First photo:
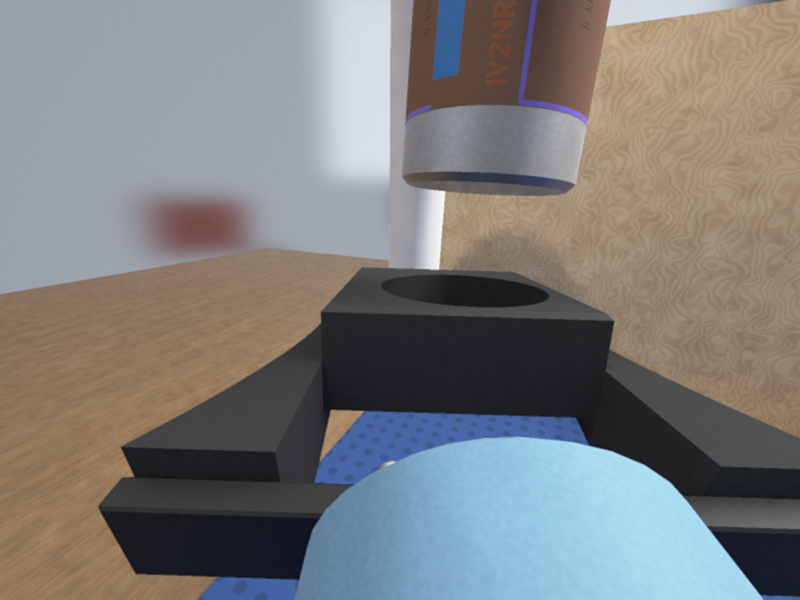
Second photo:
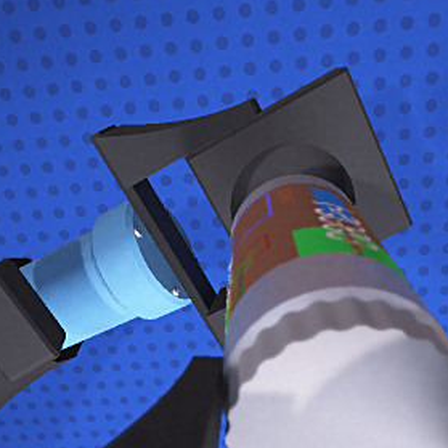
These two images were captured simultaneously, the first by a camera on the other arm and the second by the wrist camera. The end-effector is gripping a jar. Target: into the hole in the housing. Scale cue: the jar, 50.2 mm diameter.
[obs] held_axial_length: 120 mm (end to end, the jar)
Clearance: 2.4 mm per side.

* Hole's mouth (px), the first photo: (461, 287)

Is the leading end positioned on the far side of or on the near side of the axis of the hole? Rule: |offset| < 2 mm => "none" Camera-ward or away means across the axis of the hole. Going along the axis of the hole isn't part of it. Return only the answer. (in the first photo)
Near side

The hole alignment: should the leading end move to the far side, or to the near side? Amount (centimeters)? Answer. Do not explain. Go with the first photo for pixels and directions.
0.34 cm to the far side
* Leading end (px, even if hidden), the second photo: (295, 238)
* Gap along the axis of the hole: 3.14 cm
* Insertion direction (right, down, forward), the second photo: [-0.02, -0.39, 0.92]
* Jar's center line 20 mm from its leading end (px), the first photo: (492, 117)
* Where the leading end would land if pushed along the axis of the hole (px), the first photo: (474, 290)

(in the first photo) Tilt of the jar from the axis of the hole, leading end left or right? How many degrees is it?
3° left

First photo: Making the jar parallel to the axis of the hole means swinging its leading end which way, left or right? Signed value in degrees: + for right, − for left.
3

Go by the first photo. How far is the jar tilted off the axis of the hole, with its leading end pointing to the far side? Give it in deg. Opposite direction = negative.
1
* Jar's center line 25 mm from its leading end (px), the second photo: (301, 261)
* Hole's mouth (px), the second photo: (292, 207)
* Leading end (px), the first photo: (483, 189)
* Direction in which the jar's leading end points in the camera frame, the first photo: [-0.07, 0.96, 0.26]
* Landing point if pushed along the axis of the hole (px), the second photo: (288, 219)
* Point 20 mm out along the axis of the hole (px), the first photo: (465, 227)

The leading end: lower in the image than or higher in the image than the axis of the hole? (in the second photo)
Lower

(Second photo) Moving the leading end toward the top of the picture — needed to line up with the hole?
Yes
